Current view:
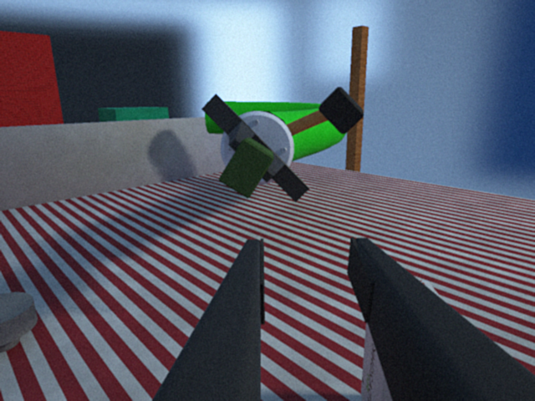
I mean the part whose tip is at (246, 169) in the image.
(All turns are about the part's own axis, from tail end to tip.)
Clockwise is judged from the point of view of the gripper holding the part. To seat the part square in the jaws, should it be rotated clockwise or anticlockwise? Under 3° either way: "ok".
anticlockwise
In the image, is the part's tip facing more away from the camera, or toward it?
toward
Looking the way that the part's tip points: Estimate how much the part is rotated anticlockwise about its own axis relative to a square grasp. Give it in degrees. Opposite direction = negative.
-12.6
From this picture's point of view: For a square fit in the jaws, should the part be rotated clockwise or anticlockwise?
clockwise
